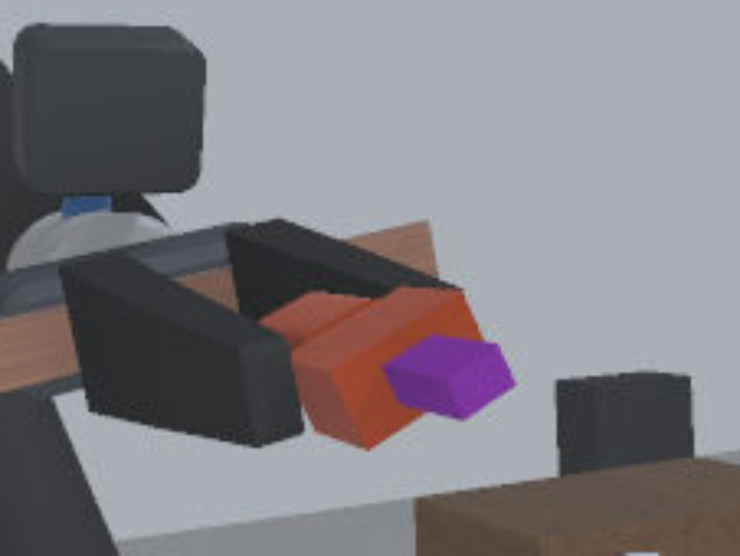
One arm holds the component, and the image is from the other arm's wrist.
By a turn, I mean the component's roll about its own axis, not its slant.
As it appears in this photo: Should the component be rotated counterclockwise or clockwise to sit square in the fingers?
clockwise
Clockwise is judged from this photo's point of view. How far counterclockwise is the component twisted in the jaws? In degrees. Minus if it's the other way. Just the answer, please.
15
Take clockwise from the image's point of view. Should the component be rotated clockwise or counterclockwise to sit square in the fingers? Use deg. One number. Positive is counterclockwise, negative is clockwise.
-15
